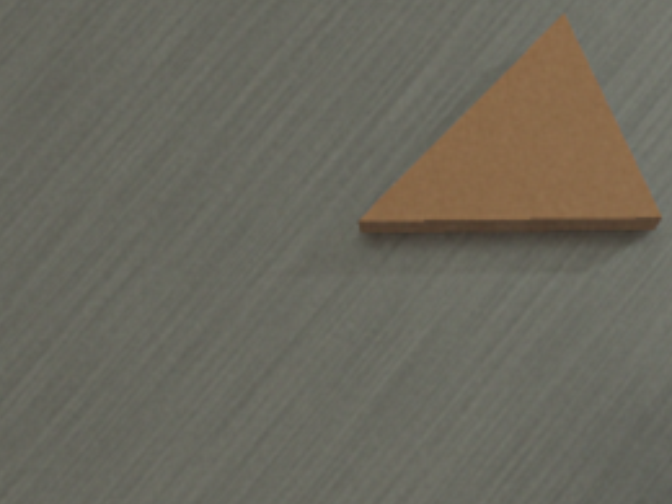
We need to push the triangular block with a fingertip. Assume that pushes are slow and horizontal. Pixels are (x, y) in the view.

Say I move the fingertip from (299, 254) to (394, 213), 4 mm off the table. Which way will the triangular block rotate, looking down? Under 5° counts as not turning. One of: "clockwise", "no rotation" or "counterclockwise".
no rotation
